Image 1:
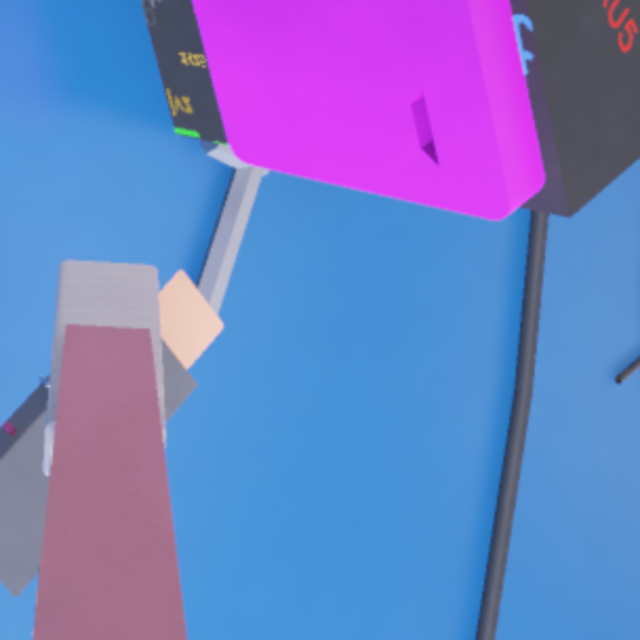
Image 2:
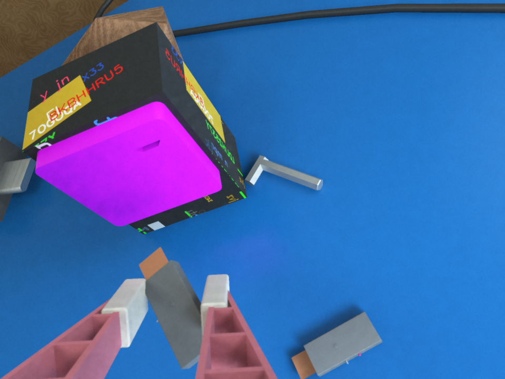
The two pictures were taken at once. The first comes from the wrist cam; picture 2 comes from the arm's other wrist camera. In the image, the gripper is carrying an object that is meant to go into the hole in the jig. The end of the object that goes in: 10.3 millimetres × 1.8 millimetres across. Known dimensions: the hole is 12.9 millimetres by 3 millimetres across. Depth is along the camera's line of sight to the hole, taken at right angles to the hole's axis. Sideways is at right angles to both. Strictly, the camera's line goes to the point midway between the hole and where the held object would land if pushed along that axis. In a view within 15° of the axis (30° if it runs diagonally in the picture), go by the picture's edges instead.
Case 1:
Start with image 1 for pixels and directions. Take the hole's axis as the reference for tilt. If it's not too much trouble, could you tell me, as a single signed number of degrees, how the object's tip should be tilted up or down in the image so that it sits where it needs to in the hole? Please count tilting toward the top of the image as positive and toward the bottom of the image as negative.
-13°

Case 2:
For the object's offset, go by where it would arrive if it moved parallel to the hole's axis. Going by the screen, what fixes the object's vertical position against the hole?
Bring it higher

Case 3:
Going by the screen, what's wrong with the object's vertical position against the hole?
It's low

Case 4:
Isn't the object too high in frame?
No

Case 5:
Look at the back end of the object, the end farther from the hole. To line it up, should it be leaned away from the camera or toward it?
Toward it

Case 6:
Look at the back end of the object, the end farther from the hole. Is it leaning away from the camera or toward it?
Away

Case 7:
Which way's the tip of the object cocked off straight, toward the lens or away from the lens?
Toward

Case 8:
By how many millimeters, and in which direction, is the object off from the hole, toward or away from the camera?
3 mm toward the camera
